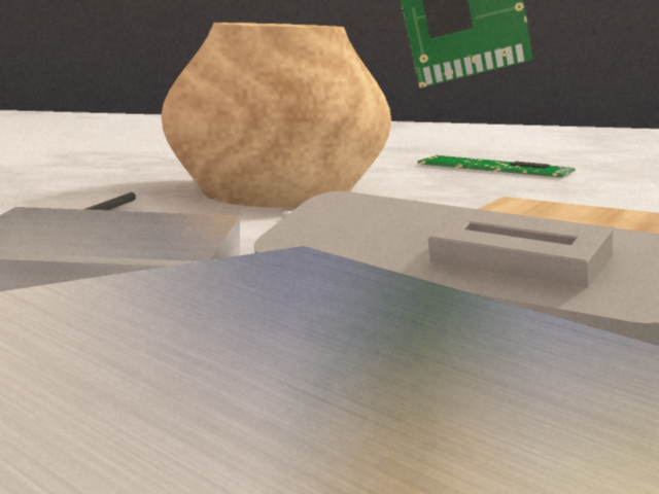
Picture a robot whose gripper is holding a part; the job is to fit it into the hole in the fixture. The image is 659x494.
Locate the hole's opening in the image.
(518, 232)
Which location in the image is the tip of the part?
(475, 72)
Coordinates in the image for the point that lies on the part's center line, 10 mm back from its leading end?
(466, 25)
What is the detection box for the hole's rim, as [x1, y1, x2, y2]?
[463, 221, 576, 244]
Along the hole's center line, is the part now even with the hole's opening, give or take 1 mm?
no
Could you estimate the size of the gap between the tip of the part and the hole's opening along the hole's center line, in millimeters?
35.4
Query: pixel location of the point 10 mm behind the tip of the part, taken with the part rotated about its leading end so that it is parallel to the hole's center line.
(471, 22)
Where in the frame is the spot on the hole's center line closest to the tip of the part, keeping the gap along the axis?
(508, 69)
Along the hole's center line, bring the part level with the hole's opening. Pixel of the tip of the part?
(488, 234)
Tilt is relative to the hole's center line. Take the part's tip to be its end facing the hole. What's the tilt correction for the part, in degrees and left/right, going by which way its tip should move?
5° left
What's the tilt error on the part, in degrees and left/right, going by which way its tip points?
5° right
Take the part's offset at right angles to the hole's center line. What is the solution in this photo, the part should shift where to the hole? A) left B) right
B
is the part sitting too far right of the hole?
no
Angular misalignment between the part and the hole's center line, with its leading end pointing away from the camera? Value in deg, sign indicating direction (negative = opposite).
7
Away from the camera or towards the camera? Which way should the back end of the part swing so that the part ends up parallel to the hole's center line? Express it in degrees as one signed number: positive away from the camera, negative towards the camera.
7
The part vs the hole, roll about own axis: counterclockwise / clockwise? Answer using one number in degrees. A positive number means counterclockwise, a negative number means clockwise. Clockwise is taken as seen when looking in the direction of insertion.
34
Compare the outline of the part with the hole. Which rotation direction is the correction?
Clockwise
